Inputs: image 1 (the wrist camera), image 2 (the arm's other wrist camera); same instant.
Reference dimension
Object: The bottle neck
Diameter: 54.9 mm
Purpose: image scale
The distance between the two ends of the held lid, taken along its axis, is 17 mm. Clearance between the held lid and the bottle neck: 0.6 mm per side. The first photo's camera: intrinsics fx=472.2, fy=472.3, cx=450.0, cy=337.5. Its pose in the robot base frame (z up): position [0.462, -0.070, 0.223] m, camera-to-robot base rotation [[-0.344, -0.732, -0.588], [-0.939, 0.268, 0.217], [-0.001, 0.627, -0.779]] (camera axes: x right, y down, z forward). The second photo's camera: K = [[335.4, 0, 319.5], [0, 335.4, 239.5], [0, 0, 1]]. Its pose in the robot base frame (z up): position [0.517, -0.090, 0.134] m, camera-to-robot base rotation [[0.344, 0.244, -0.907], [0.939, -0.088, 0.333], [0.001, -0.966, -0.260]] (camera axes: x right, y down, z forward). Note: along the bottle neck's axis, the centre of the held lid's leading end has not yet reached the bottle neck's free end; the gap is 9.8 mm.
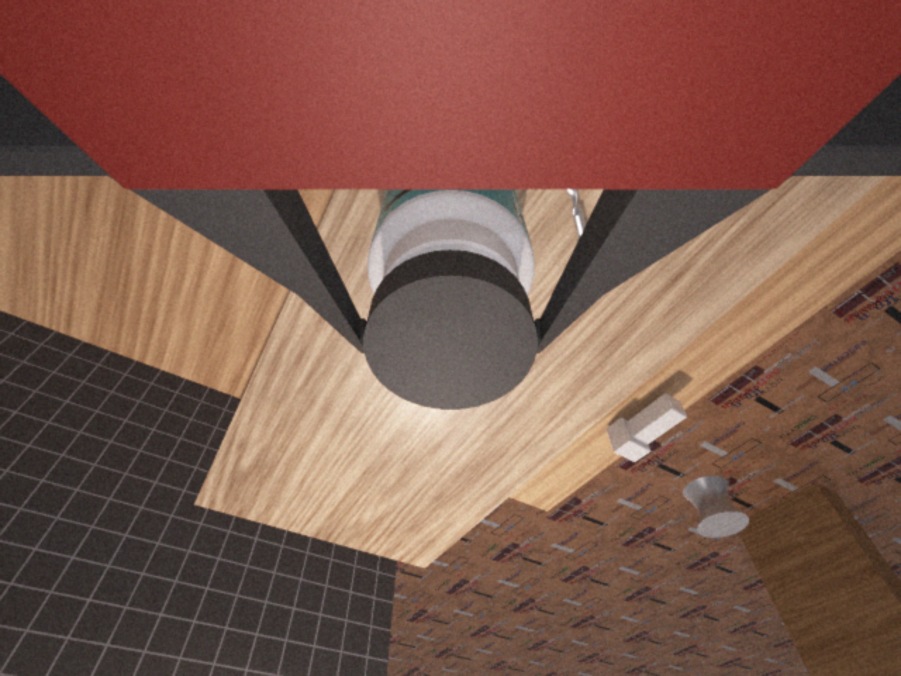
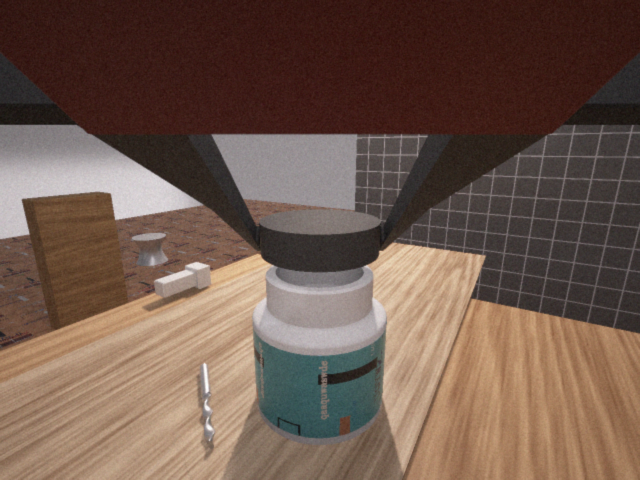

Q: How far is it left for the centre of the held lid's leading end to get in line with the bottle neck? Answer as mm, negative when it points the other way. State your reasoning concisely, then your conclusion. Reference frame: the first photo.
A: Leading end at (450, 321), bottle neck at (450, 305)
Gap along the axis ≈ 9.8 mm
Pushed straight on, it lands at (450, 306)
Its miss has a component of 0.5 px left
Scale that way ≈ 2.61 px/mm
Offset = 0.5 / 2.61 = 0.2 mm
So: -0.2
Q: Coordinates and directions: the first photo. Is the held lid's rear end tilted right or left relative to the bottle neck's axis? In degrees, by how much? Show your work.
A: Leading end at (450, 321)
10 mm back along its center line: (450, 338)
If it were straight, that would be at (450, 338)
The difference has a component of 0.0 px right
At about 2.85 px/mm, that's 0.0 / 2.85 = 0.0 mm
Its rear end leans asin(0.0 / 10) = 0° that way
So: 0 degrees
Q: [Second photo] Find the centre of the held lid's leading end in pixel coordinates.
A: (319, 251)
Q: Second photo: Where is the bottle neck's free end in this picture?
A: (319, 270)
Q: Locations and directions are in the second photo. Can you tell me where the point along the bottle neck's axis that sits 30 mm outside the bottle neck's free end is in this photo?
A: (319, 212)
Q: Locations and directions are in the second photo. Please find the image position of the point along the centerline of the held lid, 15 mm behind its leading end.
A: (319, 222)
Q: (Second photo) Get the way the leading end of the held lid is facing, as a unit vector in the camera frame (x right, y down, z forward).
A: [0.00, 0.97, 0.26]
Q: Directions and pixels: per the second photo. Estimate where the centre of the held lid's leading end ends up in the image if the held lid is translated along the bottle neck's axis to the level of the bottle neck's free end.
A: (319, 270)
